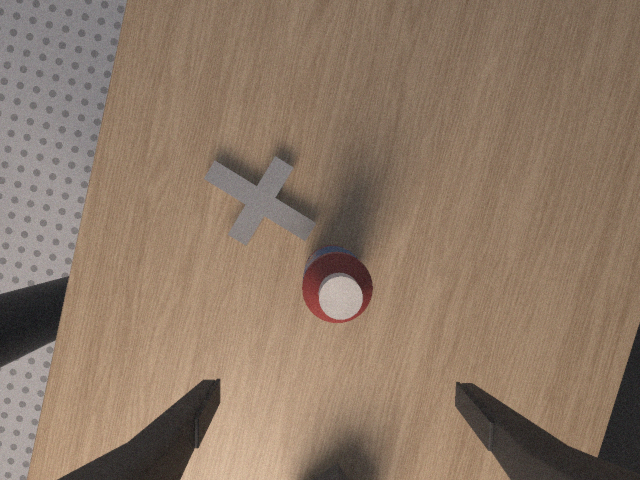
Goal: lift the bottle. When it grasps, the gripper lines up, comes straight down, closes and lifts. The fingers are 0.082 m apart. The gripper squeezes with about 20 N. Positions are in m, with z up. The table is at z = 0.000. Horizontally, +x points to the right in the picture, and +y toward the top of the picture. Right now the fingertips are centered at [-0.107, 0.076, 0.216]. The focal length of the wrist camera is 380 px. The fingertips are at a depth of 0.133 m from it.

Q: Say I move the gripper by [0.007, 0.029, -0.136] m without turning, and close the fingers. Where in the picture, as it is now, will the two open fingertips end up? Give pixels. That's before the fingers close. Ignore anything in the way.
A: [275, 258] and [392, 261]

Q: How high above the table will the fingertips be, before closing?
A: 0.080 m

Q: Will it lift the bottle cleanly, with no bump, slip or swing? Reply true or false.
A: false
